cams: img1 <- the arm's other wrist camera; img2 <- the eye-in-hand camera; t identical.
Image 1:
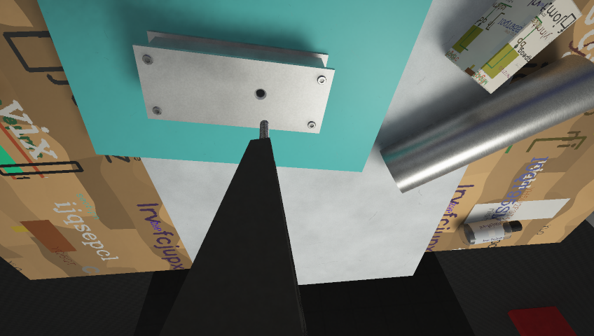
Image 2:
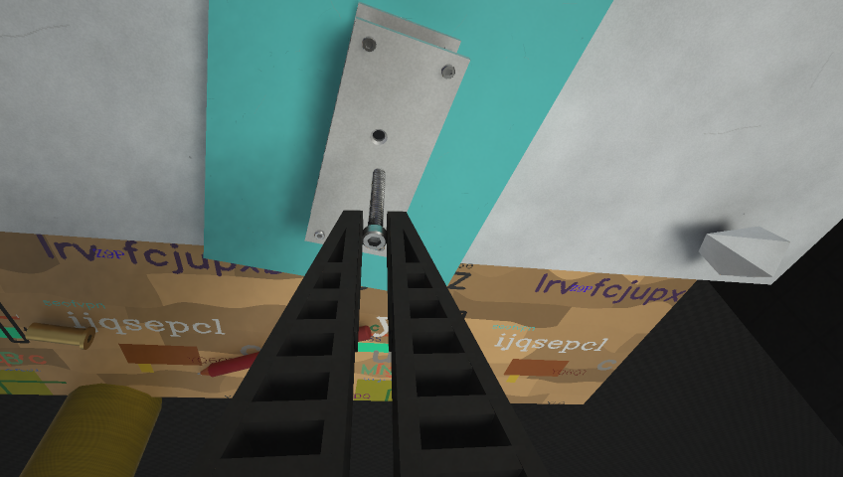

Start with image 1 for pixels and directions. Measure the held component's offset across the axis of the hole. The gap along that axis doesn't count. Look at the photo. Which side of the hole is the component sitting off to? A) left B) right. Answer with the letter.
B
